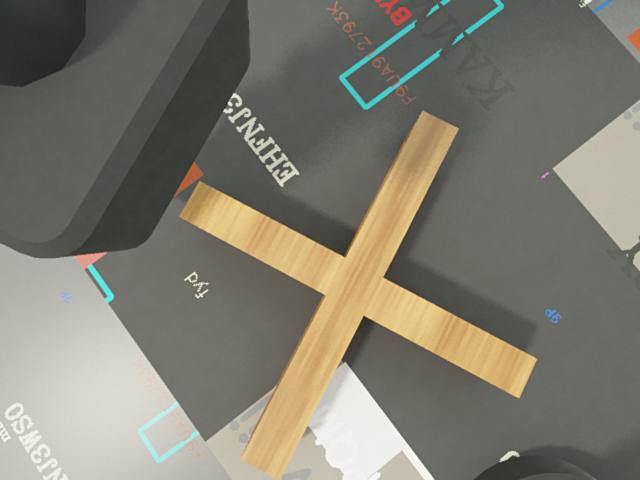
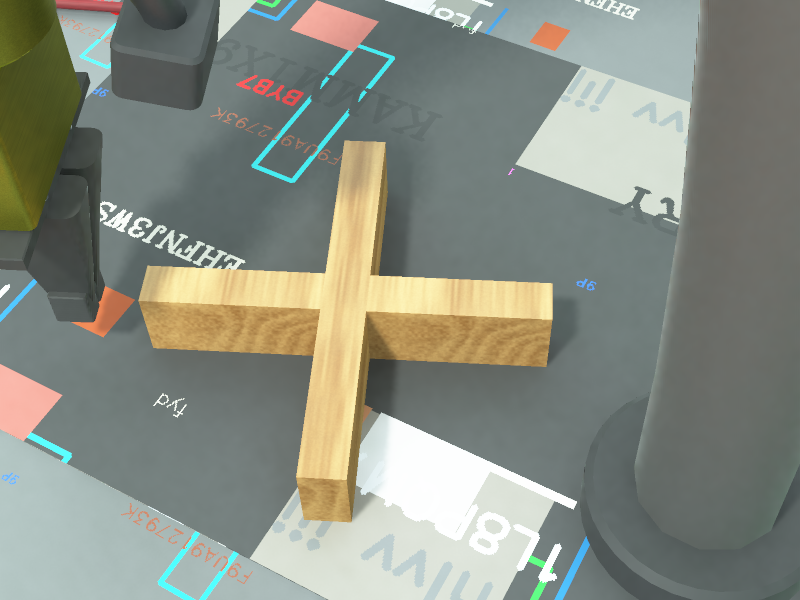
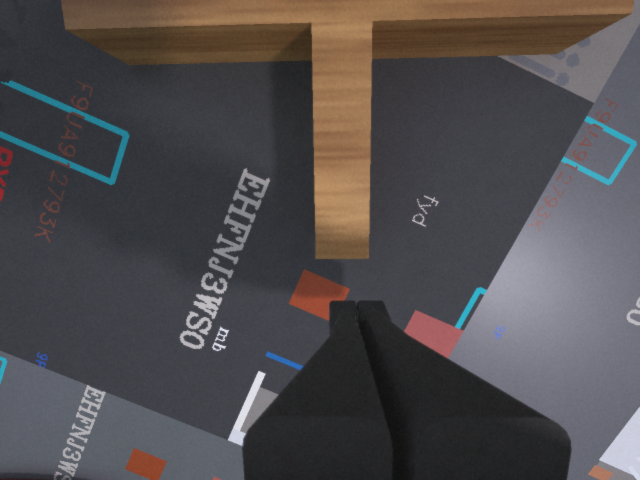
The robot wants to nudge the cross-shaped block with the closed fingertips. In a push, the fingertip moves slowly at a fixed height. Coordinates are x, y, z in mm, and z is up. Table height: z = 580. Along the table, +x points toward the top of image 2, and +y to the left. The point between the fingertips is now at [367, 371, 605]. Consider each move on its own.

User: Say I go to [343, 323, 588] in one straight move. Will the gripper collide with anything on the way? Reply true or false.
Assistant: true

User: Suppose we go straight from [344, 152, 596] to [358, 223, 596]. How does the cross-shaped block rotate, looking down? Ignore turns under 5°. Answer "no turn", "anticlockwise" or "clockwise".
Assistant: no turn

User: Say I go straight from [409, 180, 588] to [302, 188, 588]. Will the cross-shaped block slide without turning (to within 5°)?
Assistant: No.
